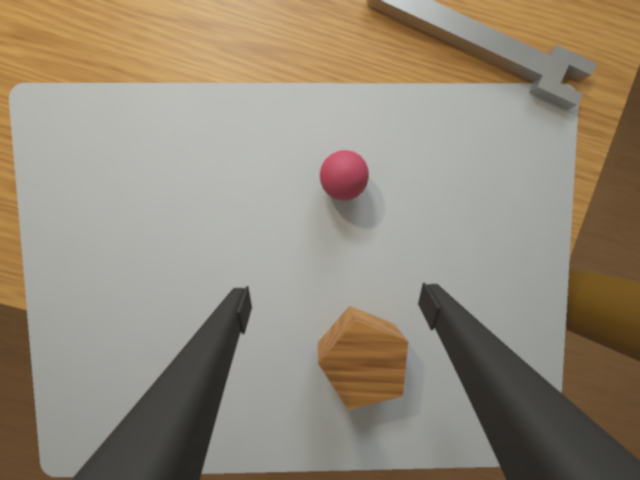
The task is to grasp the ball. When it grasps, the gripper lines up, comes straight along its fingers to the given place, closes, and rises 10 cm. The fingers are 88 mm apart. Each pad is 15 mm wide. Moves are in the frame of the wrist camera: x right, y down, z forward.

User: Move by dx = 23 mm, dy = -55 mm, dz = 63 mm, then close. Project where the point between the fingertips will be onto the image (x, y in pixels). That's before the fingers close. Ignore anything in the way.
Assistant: (361, 204)

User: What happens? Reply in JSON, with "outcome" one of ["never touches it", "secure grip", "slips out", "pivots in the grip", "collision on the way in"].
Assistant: {"outcome": "never touches it"}

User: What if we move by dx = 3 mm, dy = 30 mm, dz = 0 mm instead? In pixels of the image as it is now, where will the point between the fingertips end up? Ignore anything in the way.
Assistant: (340, 352)

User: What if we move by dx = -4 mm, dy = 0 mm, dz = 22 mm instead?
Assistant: (327, 287)

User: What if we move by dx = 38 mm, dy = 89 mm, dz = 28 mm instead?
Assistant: (393, 427)

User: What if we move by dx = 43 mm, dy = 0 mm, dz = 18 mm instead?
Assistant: (407, 288)
